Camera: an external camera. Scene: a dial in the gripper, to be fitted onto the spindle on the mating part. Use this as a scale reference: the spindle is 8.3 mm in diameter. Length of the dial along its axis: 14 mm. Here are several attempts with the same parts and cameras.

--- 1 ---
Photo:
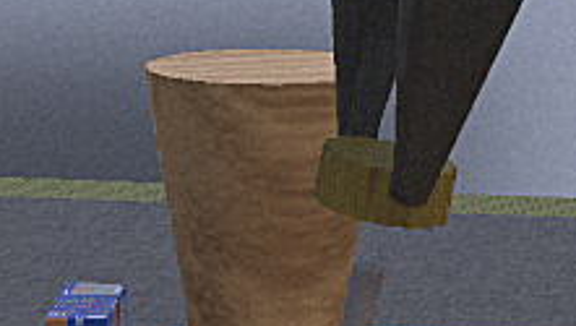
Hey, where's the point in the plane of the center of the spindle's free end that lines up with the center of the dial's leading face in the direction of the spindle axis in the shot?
(368, 266)
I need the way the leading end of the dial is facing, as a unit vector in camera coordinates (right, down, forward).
[-0.19, 0.97, 0.13]

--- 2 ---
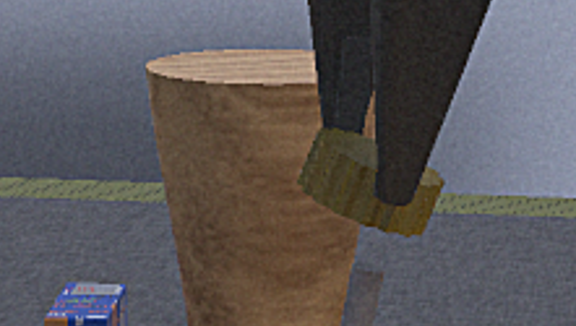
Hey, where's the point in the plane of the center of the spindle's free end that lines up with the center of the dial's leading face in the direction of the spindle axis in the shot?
(349, 264)
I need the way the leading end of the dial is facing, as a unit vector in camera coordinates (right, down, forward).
[-0.37, 0.92, 0.12]

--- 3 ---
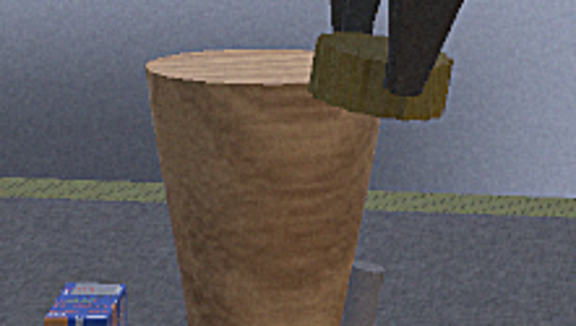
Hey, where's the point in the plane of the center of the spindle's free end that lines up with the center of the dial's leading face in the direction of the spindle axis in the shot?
(344, 265)
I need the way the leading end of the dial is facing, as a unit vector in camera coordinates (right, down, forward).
[-0.17, 0.98, 0.13]

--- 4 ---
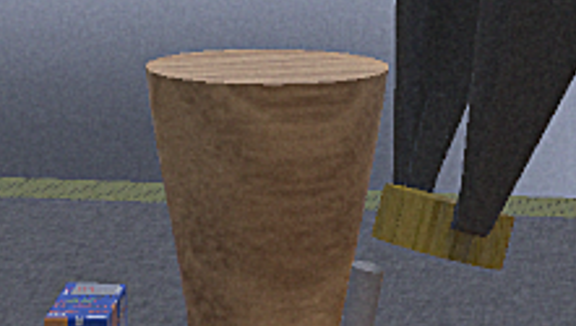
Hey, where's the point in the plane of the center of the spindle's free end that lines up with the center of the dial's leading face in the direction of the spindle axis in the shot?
(432, 272)
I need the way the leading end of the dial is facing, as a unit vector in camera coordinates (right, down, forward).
[-0.25, 0.97, -0.07]

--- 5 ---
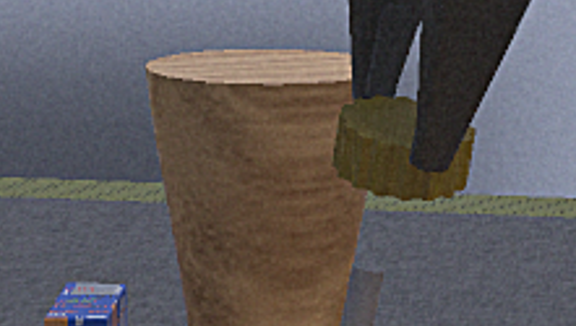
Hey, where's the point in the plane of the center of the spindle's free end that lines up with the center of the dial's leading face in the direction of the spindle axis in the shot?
(381, 267)
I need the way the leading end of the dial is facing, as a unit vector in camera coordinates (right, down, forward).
[-0.14, 0.95, 0.29]

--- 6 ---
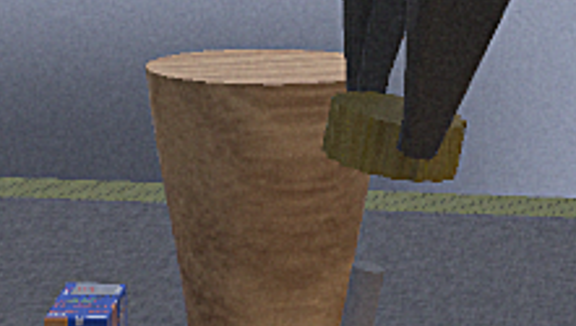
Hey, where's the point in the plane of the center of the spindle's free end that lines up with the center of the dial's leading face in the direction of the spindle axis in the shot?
(368, 266)
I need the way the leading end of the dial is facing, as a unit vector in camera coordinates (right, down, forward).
[-0.19, 0.97, 0.13]

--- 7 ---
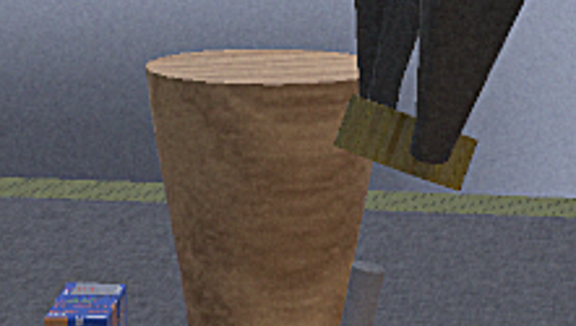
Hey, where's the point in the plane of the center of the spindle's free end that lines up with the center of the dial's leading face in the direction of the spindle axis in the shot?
(378, 258)
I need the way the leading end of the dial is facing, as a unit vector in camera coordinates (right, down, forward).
[-0.34, 0.94, -0.07]

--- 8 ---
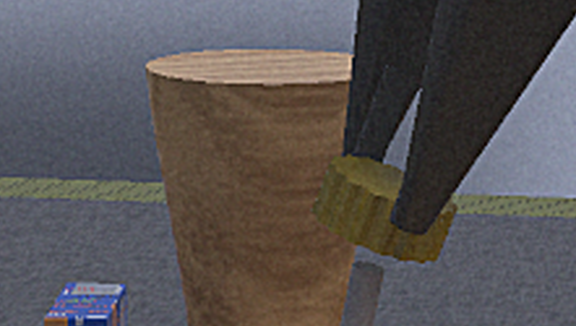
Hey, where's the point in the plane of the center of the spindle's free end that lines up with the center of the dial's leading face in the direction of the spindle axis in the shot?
(369, 261)
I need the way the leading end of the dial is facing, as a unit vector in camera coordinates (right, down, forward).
[-0.35, 0.92, 0.15]
